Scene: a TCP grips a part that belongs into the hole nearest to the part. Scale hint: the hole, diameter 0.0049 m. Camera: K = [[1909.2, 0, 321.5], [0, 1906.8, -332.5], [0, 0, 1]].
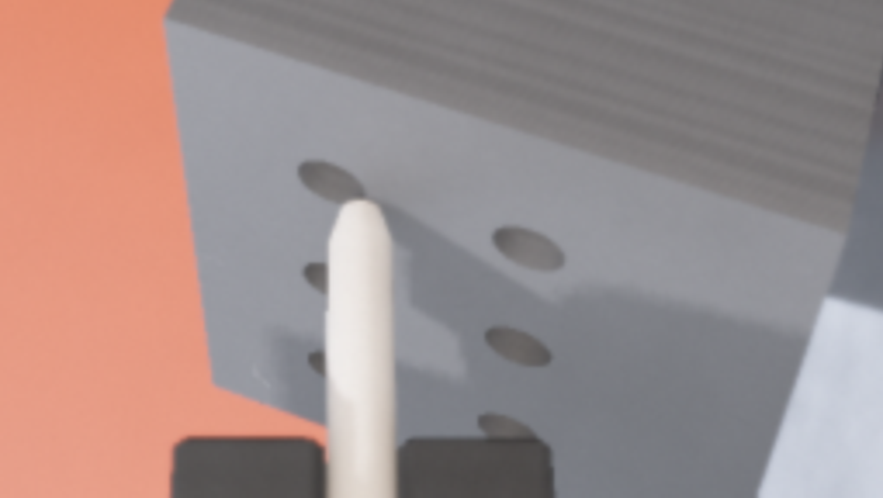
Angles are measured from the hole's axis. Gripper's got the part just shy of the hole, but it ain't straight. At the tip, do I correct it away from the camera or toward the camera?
Toward

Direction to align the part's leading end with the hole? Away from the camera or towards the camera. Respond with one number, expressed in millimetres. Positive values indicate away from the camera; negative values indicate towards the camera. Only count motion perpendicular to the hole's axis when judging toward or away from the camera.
-1

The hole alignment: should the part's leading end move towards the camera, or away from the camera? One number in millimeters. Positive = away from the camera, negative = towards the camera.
-1

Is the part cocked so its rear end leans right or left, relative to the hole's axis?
Right
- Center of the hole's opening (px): (331, 182)
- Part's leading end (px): (360, 211)
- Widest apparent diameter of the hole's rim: 74 px
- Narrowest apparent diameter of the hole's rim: 35 px
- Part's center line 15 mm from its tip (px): (361, 433)
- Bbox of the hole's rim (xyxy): [297, 160, 365, 205]
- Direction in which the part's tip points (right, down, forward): [0.01, -0.67, 0.74]
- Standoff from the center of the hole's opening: 1 mm
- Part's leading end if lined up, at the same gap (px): (327, 190)
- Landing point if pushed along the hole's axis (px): (364, 203)
